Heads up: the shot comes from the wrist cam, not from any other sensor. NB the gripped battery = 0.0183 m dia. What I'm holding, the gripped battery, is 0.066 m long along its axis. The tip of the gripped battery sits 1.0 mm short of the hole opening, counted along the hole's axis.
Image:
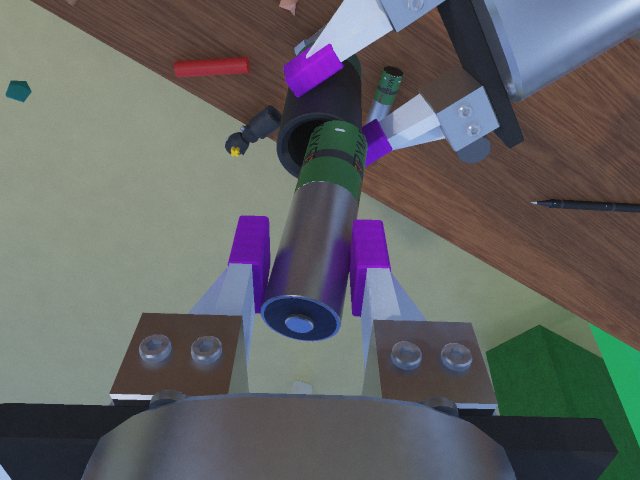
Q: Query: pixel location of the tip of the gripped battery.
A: (338, 144)
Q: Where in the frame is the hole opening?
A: (318, 151)
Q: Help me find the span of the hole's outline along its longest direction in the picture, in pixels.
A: 63 px
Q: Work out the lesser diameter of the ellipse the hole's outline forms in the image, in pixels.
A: 53 px
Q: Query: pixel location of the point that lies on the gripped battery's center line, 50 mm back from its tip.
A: (311, 268)
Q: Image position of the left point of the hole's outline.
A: (287, 148)
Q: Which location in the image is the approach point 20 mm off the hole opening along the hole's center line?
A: (314, 191)
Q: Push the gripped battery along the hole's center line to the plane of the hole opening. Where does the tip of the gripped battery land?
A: (338, 142)
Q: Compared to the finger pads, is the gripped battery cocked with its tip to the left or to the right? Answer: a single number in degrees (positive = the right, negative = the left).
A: +8
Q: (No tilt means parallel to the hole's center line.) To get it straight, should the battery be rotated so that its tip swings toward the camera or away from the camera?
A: Away from the camera
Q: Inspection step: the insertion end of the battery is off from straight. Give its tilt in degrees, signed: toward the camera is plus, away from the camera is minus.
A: 3°
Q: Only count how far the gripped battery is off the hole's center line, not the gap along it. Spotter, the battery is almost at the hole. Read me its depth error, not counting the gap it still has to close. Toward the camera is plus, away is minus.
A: +4 mm
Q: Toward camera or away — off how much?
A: 4 mm toward the camera.
